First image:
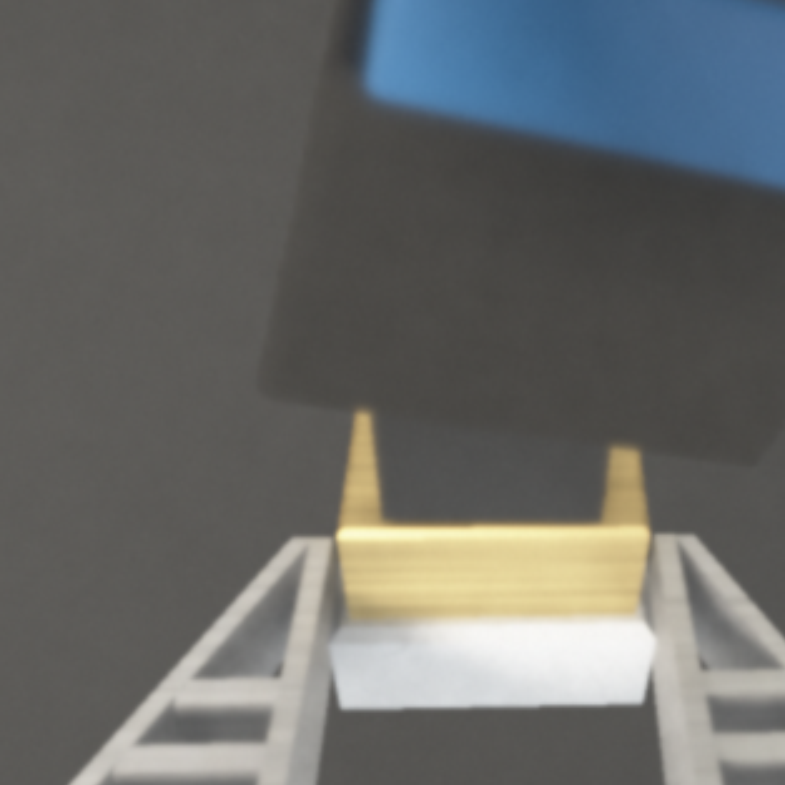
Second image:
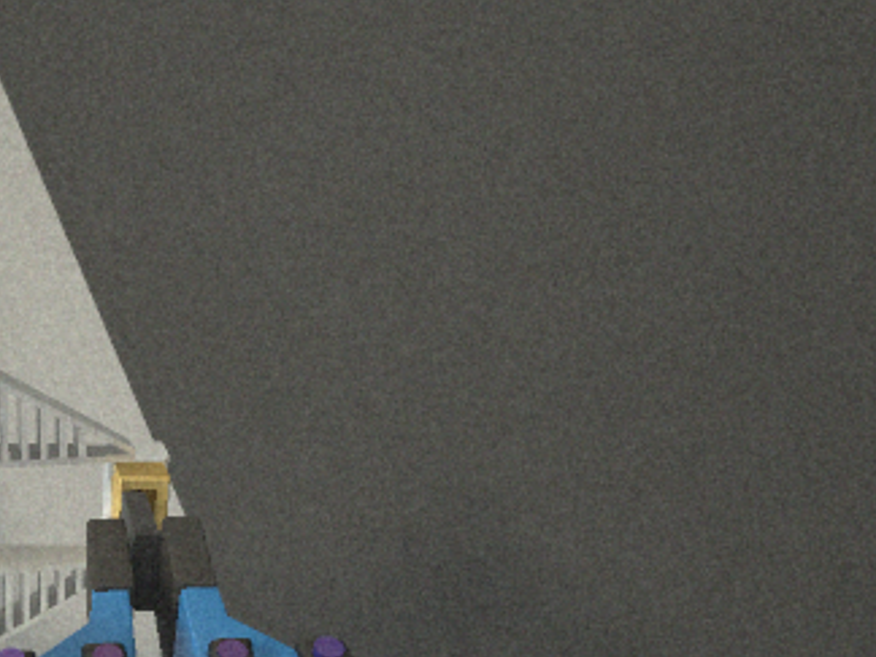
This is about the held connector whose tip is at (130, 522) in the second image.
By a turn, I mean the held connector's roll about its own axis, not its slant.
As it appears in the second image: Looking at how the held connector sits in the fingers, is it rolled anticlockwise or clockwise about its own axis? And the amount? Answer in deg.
Clockwise, 3.2°
